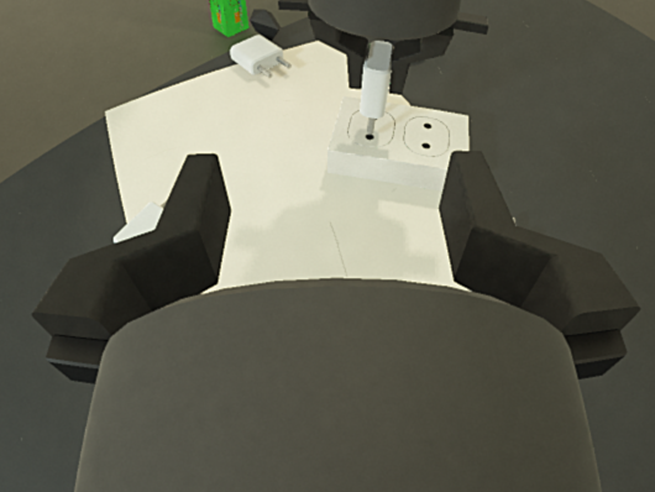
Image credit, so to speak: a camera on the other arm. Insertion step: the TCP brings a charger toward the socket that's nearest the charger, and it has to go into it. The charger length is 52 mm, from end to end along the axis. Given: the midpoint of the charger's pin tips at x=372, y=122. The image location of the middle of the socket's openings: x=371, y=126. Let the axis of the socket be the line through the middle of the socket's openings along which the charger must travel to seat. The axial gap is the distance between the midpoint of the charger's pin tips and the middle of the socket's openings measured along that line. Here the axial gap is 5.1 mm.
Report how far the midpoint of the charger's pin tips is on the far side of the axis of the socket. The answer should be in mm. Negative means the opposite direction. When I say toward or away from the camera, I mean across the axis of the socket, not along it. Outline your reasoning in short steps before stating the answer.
Leading end at x=372, y=122, socket at x=371, y=126
Gap along the axis ≈ 5.1 mm
Pushed straight in, it lands at x=371, y=128
Its miss has a component of 1.3 px towards the camera
Scale that way ≈ 1.04 px/mm
Offset = 1.3 / 1.04 = 1.2 mm
Answer: -1.2

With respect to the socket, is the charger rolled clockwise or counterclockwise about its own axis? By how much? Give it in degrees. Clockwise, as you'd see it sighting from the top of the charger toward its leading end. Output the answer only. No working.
Counterclockwise, 1°

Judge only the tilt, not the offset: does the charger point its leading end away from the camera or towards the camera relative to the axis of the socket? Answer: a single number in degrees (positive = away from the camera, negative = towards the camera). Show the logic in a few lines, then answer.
Leading end at x=372, y=122
50 mm back along its center line: x=379, y=57
If it were straight, that would be at x=377, y=57
The difference has a component of 0.2 px towards the camera
At about 0.97 px/mm, that's 0.2 / 0.97 = 0.2 mm
Its top leans asin(0.2 / 50) = 0° that way
Answer: 0

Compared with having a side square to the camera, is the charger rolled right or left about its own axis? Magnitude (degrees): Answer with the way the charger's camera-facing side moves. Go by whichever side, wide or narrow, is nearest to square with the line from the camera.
Left, 2°

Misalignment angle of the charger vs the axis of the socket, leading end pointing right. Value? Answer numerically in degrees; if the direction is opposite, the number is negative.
-1

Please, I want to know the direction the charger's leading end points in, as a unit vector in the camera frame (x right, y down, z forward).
[-0.02, 0.59, 0.81]

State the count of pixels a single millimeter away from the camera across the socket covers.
1.0

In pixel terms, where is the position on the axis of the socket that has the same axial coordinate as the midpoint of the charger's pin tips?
x=372, y=121
